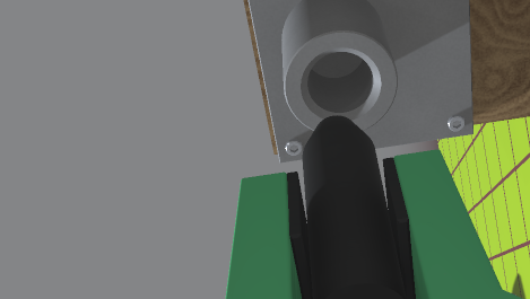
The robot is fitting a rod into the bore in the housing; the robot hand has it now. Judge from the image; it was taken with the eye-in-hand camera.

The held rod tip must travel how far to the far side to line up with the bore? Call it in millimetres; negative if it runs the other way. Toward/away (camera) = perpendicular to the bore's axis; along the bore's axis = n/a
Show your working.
Leading end at [335, 134], bore at [340, 86]
Gap along the axis ≈ 28.9 mm
Pushed straight in, it lands at [328, 81]
Its miss has a component of 6.9 px to the near side
Scale that way ≈ 3.51 px/mm
Offset = 6.9 / 3.51 = 2.0 mm
Answer: 2.0

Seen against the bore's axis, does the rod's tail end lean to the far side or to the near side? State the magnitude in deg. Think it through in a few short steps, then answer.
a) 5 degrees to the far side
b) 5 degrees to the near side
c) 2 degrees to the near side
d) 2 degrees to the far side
If it were straight, the rod would be seen about 29° from end-on
It's seen about 31° from end-on
Its tail end leans 31 - 29 = 2° to the far side, so its leading end points to the near side
Answer: d

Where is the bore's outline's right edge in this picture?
[373, 80]

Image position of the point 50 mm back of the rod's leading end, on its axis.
[355, 273]

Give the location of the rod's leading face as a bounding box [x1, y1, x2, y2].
[314, 115, 357, 152]

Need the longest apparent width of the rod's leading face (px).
43 px

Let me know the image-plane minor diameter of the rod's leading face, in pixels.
37 px

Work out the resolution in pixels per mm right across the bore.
3.8

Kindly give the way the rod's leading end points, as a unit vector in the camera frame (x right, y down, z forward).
[-0.05, -0.62, 0.78]

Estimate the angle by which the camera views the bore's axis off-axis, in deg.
26 degrees

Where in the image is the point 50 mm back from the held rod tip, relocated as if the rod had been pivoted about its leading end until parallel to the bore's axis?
[354, 264]
